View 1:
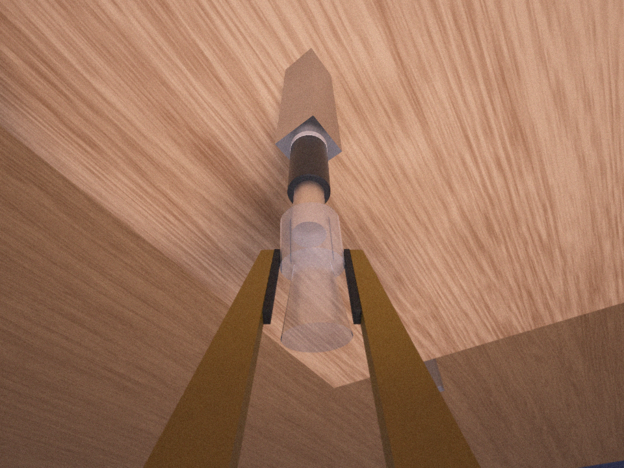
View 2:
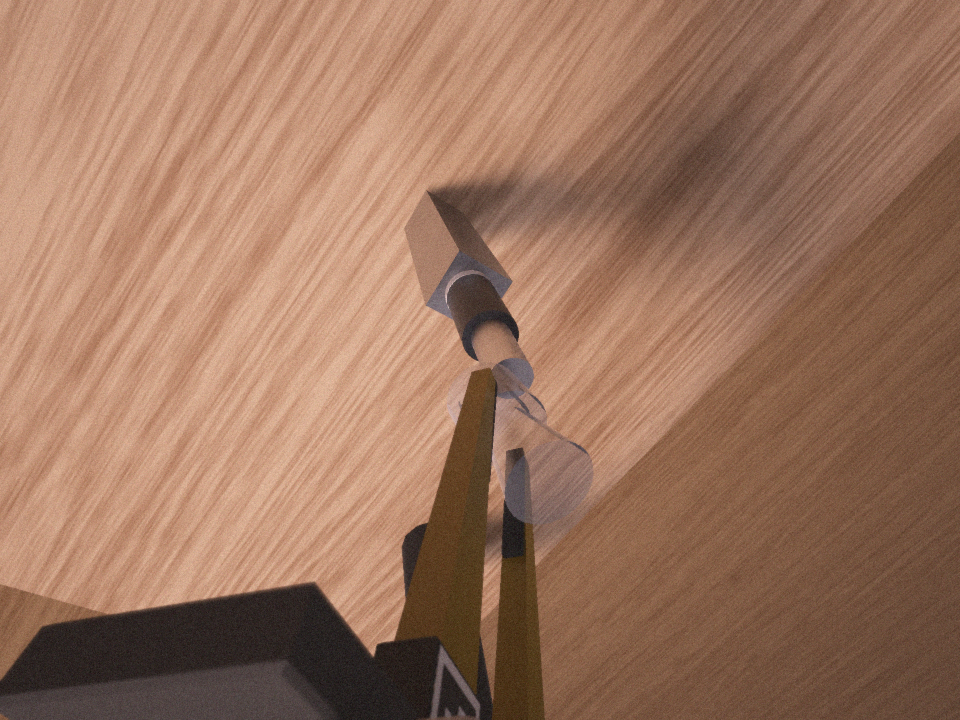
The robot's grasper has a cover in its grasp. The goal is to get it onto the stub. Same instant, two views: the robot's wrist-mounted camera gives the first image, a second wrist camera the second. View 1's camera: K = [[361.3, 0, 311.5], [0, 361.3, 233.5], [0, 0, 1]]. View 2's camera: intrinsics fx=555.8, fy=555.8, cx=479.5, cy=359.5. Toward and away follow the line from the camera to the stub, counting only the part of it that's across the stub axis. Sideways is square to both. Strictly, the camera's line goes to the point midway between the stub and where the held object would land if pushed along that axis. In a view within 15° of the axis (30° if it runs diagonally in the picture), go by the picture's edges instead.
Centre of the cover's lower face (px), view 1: [309, 222]
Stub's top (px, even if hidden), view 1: [309, 234]
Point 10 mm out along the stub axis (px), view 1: [309, 252]
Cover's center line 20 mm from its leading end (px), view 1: [312, 266]
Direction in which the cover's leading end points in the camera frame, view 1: [-0.05, -0.77, 0.64]
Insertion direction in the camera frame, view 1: [-0.01, -0.66, 0.75]
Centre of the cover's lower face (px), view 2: [483, 396]
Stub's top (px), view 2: [511, 378]
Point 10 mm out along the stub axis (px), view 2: [519, 395]
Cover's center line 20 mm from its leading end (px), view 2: [507, 428]
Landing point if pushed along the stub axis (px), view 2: [480, 390]
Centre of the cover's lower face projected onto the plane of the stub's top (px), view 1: [309, 215]

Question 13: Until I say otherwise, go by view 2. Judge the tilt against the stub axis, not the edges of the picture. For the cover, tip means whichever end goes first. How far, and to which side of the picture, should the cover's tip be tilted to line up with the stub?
9° to the right

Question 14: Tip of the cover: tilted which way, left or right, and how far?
9° to the left

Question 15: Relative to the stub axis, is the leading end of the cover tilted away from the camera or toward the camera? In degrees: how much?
2° away

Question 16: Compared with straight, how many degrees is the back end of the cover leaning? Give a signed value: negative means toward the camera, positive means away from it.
-2°

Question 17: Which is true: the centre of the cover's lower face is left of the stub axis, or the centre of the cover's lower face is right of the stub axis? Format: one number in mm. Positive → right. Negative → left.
-9.8

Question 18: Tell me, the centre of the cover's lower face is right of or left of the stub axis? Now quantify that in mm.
9.8 mm left
